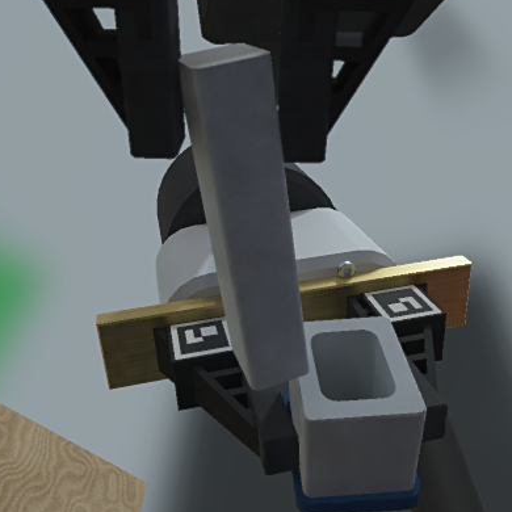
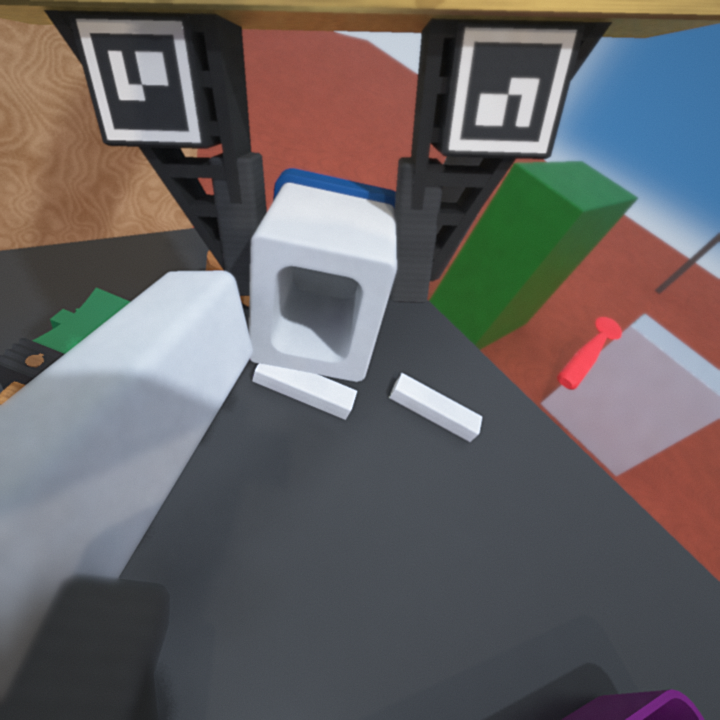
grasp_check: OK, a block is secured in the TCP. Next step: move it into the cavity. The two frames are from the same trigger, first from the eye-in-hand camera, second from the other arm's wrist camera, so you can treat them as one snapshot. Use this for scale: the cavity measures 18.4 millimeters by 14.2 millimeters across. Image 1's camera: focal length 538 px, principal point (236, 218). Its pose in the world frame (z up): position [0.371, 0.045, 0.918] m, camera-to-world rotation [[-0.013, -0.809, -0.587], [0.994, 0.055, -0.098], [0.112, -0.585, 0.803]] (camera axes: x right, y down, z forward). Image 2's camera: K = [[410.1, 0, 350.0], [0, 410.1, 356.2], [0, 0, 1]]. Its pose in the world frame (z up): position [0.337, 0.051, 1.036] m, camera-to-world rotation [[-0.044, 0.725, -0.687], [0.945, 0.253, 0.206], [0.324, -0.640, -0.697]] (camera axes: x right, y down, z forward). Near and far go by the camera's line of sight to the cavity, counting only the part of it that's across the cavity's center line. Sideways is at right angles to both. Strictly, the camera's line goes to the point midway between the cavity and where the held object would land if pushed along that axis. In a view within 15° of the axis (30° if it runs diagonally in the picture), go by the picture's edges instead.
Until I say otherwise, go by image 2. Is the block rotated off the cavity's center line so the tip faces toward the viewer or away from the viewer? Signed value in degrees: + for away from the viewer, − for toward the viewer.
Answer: 3.7

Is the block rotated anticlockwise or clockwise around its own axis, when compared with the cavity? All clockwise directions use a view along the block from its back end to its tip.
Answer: anticlockwise

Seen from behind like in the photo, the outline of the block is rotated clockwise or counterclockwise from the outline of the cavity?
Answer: counterclockwise

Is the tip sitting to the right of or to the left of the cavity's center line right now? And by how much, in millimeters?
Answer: left, 15.6 mm

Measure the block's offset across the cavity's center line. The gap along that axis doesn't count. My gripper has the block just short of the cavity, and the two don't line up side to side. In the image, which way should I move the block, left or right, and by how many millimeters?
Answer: Right, 15.6 mm

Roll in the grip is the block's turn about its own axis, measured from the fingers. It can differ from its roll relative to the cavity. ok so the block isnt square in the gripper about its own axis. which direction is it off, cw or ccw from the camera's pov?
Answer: ccw

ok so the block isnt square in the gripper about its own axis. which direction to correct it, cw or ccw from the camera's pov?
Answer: cw

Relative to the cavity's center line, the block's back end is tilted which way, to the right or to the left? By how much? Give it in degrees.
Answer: left, 6.1°

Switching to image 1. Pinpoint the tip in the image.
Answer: (268, 356)

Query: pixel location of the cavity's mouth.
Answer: (350, 362)

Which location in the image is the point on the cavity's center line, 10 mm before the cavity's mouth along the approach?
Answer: (353, 324)

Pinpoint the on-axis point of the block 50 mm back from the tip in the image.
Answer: (227, 103)

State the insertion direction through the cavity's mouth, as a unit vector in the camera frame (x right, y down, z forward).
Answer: [0.06, 0.86, 0.51]

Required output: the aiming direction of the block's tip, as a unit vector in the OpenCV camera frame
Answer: [0.15, 0.89, 0.43]

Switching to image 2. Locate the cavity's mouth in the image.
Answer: (314, 318)

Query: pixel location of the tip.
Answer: (210, 317)

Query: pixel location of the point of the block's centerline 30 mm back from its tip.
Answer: (86, 461)

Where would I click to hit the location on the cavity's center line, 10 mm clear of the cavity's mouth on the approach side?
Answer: (305, 356)

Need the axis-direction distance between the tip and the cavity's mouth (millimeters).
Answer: 4.0 mm

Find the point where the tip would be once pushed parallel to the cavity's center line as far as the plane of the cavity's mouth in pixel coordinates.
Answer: (218, 303)

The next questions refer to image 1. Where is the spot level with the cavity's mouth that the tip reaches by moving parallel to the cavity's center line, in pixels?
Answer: (269, 371)

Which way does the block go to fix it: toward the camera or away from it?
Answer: Away from the camera, 3.3 mm.

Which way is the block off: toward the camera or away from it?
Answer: Toward the camera, 3.3 mm.
